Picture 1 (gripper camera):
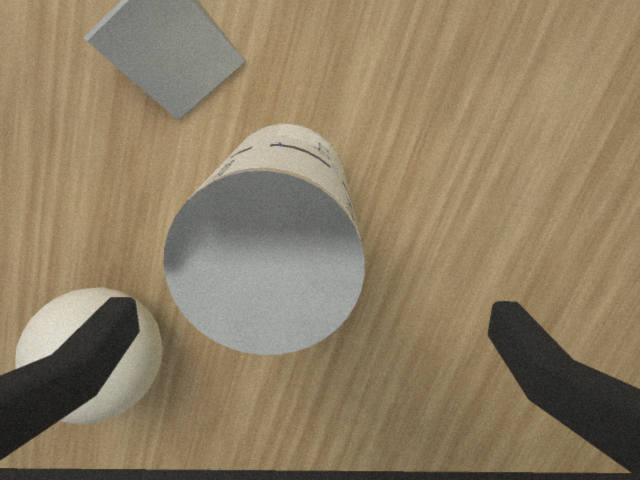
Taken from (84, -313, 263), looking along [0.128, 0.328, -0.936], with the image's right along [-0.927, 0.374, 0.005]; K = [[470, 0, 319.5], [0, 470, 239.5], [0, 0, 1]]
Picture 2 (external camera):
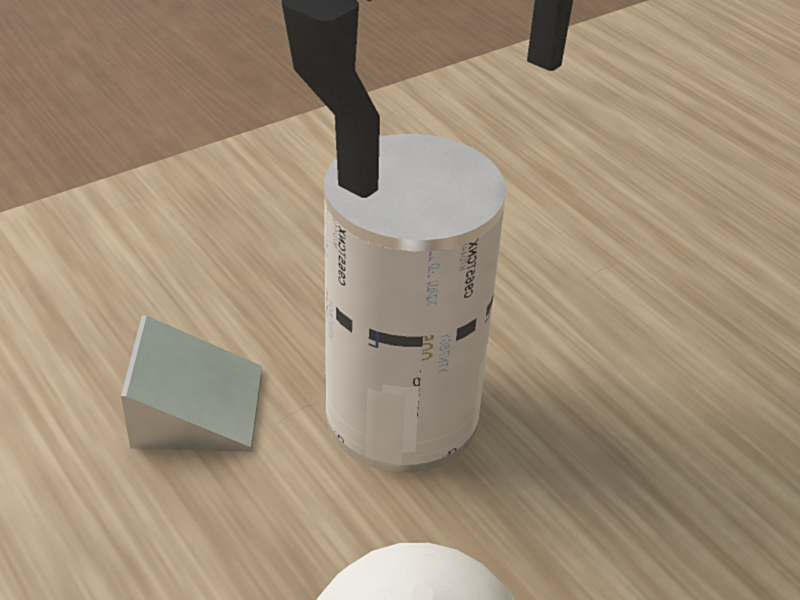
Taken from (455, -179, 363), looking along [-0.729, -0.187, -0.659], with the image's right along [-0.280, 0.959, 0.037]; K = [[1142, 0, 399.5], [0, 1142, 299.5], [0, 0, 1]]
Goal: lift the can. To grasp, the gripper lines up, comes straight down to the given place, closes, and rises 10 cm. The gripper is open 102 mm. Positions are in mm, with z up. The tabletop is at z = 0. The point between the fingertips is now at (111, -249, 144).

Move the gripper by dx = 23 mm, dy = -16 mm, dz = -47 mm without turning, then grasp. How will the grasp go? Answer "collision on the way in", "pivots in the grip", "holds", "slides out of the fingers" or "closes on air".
holds
